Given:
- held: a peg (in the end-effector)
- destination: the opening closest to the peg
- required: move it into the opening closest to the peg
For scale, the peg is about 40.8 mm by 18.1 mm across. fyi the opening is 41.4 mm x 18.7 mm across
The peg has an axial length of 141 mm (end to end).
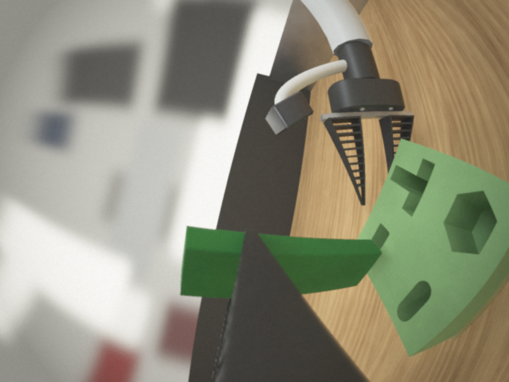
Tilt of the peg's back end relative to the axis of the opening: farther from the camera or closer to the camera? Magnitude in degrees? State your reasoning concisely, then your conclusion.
Tip at (363, 263)
50 mm back along its center line: (319, 267)
If it were straight, that would be at (312, 257)
The difference has a component of 6.9 px closer to the camera
At about 0.6 px/mm, that's 6.9 / 0.6 = 11.5 mm
Its back end leans asin(11.5 / 50) = 13° that way, so its tip points farther from the camera
Answer: closer, 13°

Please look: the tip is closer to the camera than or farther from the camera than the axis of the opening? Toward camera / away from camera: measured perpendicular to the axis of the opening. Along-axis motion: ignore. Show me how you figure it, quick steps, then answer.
Tip at (363, 263), opening at (374, 245)
Gap along the axis ≈ 24.4 mm
Pushed straight in, it lands at (382, 265)
Its miss has a component of 10.8 px closer to the camera
Scale that way ≈ 0.68 px/mm
Offset = 10.8 / 0.68 = 15.9 mm
Answer: closer

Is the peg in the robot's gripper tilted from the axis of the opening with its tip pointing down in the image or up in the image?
up

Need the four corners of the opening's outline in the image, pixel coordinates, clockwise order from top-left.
(380, 222), (389, 233), (368, 267), (361, 255)

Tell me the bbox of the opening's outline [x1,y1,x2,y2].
[361, 222, 389, 267]

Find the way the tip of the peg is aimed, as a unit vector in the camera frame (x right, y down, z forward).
[0.93, 0.16, 0.33]

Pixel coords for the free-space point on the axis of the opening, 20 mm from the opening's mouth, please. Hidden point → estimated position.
(359, 243)

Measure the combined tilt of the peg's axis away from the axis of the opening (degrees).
15°
